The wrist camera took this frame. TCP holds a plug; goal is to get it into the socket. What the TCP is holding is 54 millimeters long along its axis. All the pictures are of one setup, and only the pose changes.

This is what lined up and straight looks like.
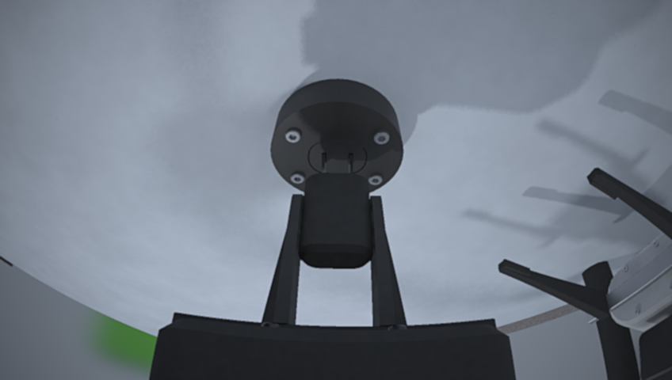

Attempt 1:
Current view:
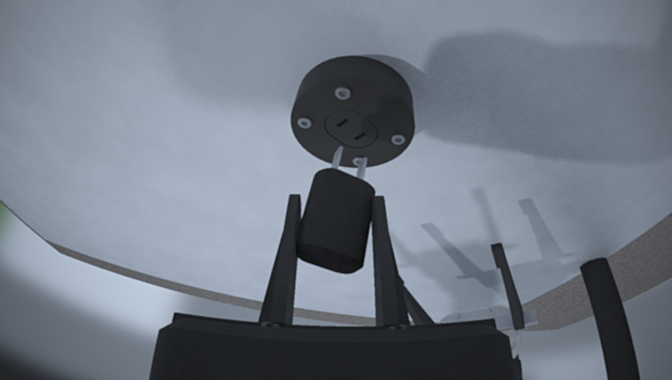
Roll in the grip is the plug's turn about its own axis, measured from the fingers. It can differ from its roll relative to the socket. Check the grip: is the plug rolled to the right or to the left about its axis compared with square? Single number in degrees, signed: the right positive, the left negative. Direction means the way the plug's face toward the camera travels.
23
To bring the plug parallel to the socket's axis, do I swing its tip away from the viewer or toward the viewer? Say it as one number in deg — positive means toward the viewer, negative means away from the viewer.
-2
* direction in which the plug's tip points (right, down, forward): [0.19, -0.82, 0.54]

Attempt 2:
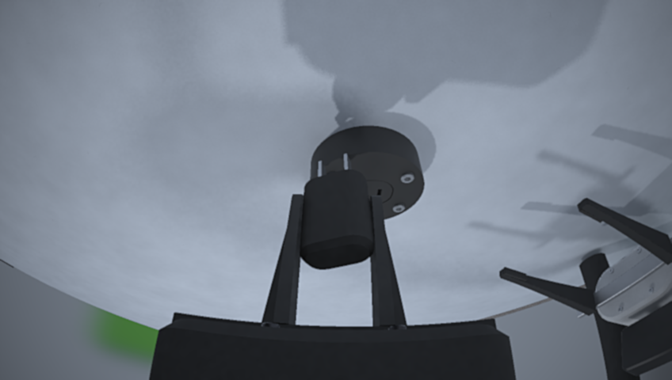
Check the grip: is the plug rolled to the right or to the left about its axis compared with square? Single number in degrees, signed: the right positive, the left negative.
-20
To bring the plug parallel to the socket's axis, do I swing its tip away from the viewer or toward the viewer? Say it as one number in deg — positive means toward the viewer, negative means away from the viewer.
8
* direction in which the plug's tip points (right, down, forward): [-0.02, -0.71, 0.71]

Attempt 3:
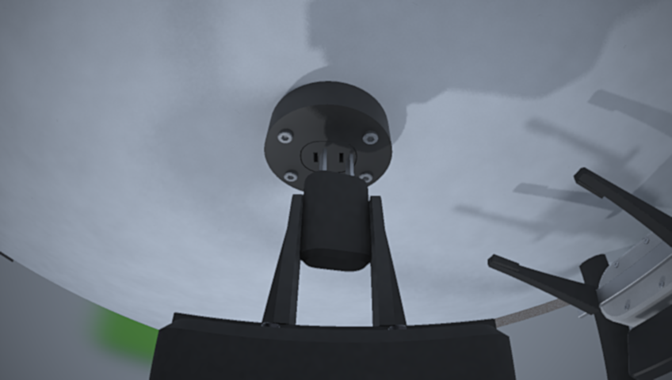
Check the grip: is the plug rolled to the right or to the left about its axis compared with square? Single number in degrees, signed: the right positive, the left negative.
18
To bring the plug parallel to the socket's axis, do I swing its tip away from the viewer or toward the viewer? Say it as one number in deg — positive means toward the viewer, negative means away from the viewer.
-5
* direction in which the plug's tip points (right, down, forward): [0.00, -0.83, 0.56]

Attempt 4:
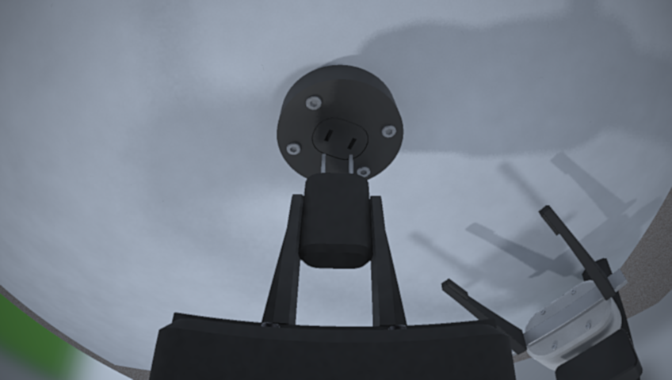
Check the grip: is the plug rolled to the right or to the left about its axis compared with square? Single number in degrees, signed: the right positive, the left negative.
0
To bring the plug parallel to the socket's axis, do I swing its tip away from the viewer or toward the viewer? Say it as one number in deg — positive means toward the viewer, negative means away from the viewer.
-7
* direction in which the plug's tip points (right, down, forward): [0.02, -0.76, 0.65]

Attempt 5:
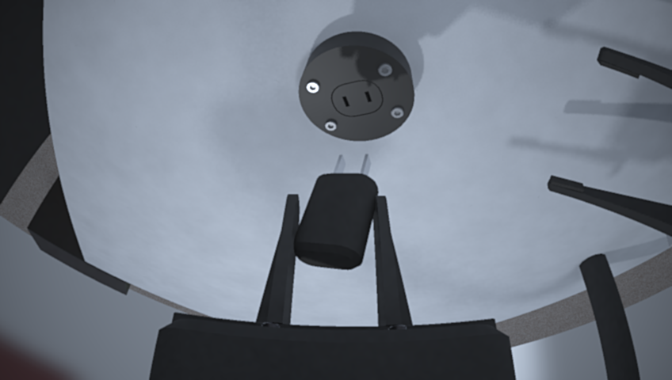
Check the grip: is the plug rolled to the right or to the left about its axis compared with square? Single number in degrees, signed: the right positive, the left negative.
-17
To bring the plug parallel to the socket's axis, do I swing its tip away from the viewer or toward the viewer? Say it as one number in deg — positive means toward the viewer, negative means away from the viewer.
-2
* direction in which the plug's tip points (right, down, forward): [0.25, -0.76, 0.60]
